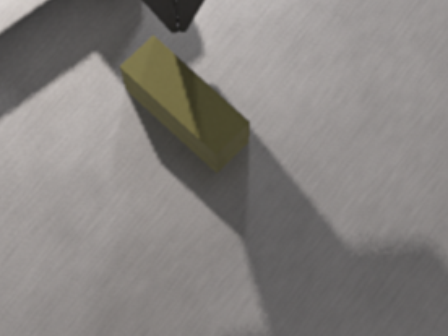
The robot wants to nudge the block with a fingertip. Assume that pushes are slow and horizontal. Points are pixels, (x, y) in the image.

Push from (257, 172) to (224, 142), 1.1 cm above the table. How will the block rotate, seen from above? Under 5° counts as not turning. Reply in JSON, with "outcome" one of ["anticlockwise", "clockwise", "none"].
{"outcome": "none"}
